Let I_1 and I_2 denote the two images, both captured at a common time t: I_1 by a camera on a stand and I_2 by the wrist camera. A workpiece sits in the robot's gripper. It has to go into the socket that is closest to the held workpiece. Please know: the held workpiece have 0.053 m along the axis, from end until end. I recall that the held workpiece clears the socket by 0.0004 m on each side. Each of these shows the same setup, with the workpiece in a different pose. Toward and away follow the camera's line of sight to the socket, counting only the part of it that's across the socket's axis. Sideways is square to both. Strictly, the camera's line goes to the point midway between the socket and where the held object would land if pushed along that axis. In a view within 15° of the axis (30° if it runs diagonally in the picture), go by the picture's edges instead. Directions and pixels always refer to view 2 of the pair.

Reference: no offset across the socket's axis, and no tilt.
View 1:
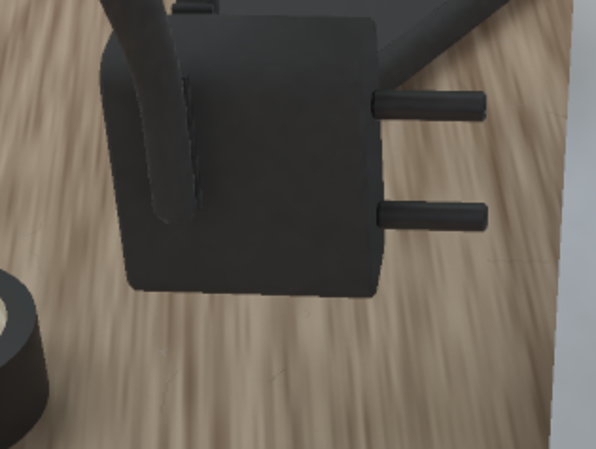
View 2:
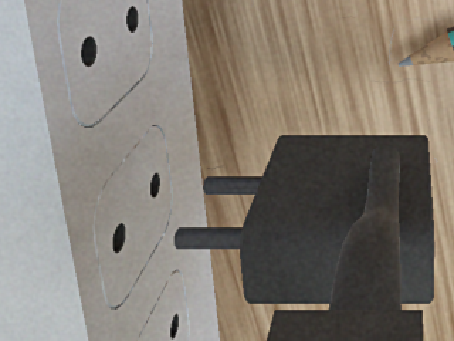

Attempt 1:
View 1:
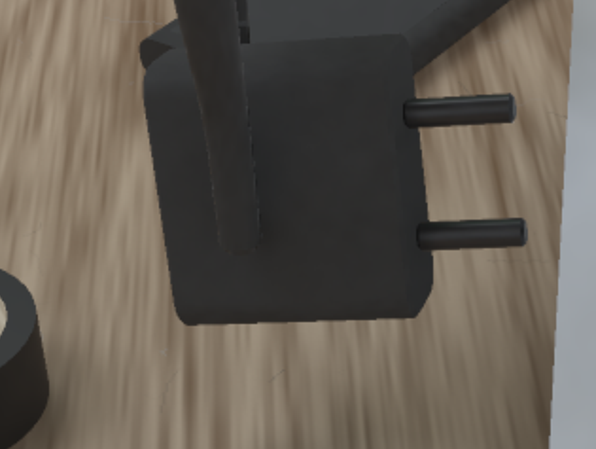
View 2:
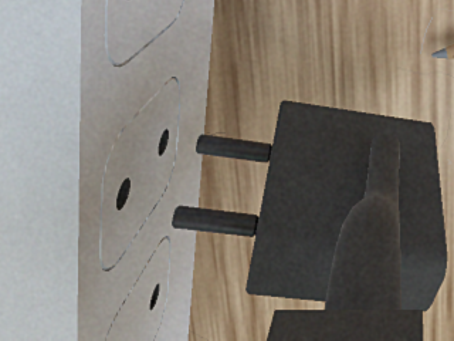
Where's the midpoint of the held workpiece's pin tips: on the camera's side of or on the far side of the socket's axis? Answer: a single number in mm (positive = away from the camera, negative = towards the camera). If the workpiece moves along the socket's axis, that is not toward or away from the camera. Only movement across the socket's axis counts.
5.1

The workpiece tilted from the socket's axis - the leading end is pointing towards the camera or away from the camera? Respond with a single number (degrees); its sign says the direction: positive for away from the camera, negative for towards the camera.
-8

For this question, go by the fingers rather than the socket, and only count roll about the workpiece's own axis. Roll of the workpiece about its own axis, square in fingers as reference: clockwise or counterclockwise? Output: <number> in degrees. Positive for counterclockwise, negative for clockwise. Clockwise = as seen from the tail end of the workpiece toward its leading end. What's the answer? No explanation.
18

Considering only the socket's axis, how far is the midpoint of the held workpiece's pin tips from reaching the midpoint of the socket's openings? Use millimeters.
7.3 mm

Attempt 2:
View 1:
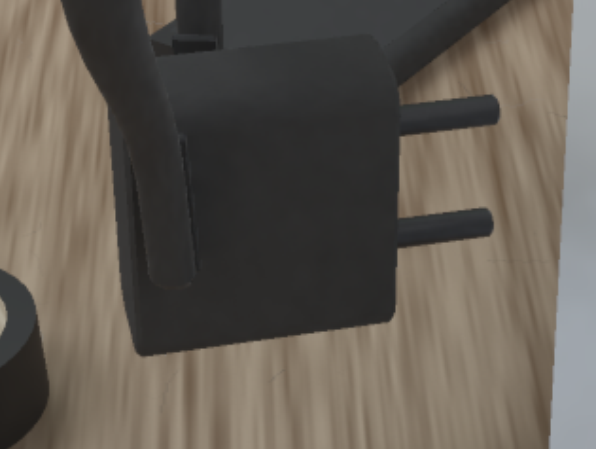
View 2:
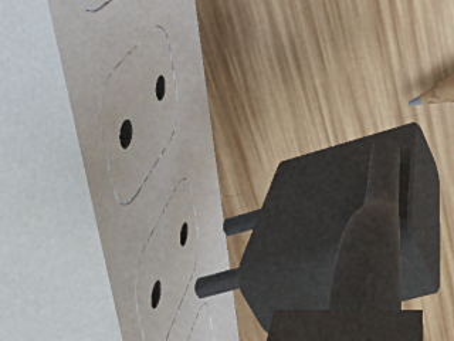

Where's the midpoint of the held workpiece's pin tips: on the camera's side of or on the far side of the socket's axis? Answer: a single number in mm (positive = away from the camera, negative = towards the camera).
-3.3

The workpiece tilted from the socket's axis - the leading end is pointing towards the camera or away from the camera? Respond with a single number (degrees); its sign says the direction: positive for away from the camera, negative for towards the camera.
16

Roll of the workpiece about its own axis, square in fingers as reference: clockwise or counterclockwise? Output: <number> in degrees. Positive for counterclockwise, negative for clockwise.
4

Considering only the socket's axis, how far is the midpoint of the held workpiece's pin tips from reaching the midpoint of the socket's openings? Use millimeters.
10.8 mm
